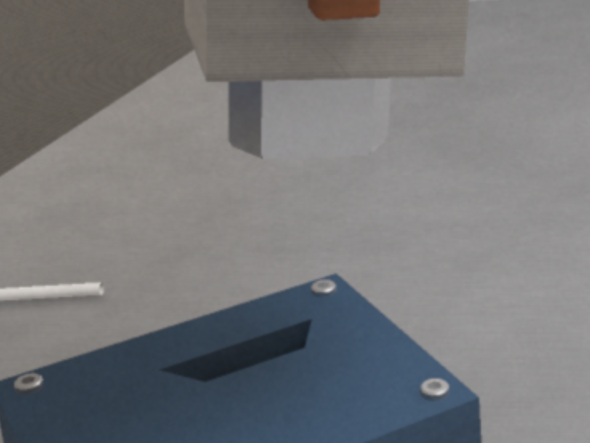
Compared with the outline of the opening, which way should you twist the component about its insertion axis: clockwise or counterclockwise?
Twist it counterclockwise.

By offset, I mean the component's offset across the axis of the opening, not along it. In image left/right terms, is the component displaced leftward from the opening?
No

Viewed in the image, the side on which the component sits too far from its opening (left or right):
Right

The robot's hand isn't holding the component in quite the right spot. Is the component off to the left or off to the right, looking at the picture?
It's off to the right.

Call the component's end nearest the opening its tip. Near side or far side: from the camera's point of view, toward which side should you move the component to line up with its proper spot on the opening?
Far side

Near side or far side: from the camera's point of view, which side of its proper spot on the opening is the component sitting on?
Near side

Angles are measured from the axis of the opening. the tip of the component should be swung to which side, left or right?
right

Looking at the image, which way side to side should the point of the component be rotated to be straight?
Right

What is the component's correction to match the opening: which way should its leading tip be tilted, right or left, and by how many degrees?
Right, 7 degrees

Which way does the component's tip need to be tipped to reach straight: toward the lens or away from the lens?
Away from the lens, by 2°.

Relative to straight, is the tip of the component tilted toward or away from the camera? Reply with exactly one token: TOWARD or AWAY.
TOWARD

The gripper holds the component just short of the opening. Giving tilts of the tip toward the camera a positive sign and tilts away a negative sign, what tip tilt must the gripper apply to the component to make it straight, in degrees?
-2°
